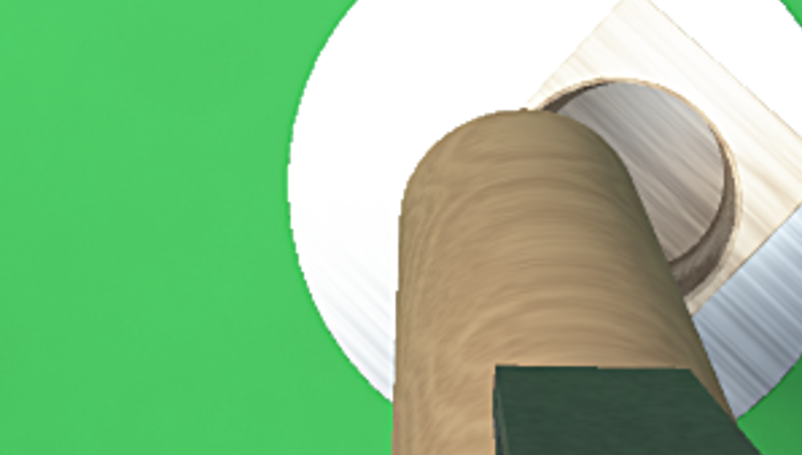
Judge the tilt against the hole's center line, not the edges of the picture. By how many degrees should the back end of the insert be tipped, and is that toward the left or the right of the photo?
10°, toward the left.
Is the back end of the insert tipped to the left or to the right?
right
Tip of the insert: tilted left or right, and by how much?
Left by 10°
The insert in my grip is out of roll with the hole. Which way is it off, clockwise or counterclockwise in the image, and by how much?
Counterclockwise, by 40°.
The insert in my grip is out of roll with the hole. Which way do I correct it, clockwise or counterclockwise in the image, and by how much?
Clockwise, by 40°.
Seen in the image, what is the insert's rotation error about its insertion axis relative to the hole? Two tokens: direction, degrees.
anticlockwise 40
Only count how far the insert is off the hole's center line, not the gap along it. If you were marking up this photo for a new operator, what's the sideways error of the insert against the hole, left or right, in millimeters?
Left, 12.7 mm
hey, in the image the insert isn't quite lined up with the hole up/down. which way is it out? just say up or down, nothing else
down
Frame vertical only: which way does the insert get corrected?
Toward the top
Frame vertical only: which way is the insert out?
Toward the bottom
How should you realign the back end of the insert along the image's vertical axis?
Tilt it up
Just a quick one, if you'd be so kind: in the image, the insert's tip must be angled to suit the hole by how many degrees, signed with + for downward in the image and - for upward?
+17°
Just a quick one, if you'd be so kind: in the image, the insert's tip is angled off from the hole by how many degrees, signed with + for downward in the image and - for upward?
-17°
